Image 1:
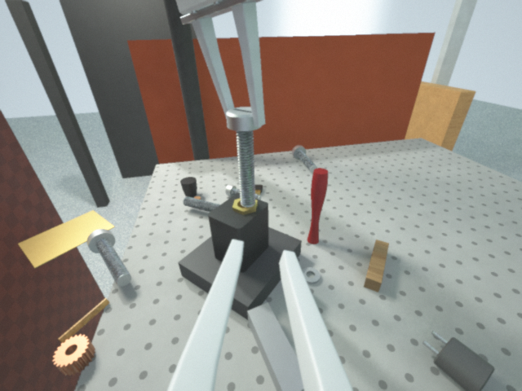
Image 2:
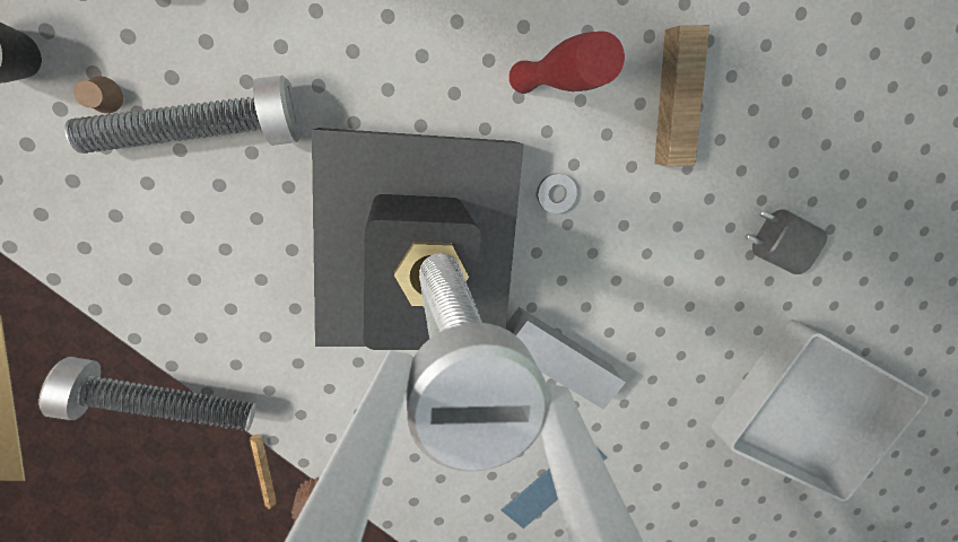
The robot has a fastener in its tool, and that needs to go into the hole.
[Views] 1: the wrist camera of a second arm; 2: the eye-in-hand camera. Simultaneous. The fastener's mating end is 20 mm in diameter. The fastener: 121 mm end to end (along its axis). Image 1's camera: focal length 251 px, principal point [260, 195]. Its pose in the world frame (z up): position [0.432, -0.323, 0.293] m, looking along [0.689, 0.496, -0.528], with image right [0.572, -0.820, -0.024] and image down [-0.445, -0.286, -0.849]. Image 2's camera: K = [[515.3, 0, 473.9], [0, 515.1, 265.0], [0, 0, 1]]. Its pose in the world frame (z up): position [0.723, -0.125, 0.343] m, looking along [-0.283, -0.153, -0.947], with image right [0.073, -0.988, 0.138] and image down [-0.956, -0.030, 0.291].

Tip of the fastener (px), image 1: [248, 203]
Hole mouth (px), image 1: [245, 203]
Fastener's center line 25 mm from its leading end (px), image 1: [247, 187]
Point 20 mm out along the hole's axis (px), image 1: [244, 190]
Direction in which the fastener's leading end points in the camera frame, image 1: [0.01, 0.84, 0.54]
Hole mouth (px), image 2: [431, 276]
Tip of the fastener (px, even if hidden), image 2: [439, 272]
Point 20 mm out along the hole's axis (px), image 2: [434, 290]
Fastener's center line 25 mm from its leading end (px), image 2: [444, 290]
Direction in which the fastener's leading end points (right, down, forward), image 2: [-0.15, -0.29, 0.94]
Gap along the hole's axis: 0.3 mm
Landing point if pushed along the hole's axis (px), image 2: [439, 272]
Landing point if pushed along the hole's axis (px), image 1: [248, 203]
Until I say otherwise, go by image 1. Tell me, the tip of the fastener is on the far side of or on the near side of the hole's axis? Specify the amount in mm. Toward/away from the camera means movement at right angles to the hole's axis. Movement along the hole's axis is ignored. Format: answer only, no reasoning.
0.6 mm to the near side
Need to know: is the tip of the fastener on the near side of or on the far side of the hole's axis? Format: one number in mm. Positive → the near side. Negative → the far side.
0.6
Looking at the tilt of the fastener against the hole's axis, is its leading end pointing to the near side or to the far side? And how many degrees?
1° to the far side
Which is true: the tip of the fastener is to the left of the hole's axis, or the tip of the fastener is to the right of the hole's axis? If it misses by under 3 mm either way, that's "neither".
Right
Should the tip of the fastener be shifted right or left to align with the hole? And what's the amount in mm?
4.1 mm left
